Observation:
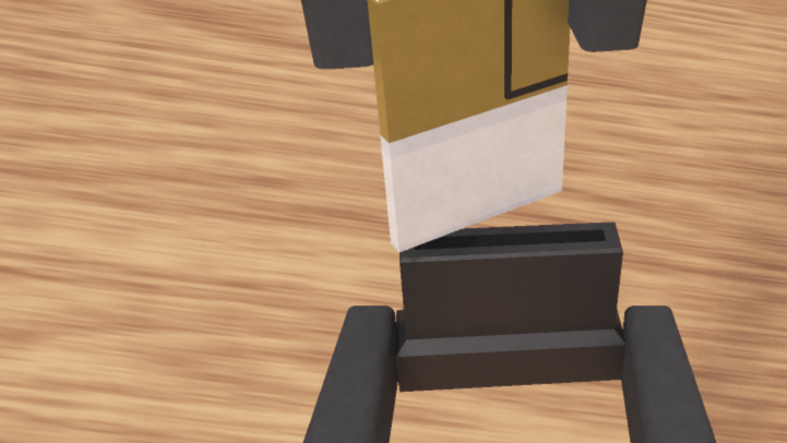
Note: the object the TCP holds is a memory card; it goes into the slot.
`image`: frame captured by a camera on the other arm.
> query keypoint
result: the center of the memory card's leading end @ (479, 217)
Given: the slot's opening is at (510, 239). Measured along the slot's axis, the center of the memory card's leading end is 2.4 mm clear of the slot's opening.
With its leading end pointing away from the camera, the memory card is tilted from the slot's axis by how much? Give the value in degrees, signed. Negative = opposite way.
0

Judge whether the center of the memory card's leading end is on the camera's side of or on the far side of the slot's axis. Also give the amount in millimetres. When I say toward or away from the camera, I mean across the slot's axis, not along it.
2 mm to the far side

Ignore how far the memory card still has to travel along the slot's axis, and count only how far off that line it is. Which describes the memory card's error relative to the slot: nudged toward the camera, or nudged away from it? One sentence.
It's nudged away from the camera.

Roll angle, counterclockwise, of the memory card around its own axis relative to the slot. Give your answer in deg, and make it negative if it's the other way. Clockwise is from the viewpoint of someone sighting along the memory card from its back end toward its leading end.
28

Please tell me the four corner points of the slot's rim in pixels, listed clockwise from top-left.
(414, 237), (603, 229), (606, 241), (414, 249)

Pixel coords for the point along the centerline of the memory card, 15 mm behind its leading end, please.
(477, 114)

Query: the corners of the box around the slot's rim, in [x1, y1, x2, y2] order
[414, 229, 606, 249]

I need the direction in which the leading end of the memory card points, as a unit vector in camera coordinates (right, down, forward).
[-0.01, 0.73, 0.68]

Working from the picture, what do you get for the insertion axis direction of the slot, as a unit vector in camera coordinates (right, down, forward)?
[-0.01, 0.73, 0.68]

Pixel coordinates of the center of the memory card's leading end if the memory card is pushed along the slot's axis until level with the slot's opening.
(479, 232)

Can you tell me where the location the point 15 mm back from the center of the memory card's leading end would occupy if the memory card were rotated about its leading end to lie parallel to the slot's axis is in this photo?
(477, 113)
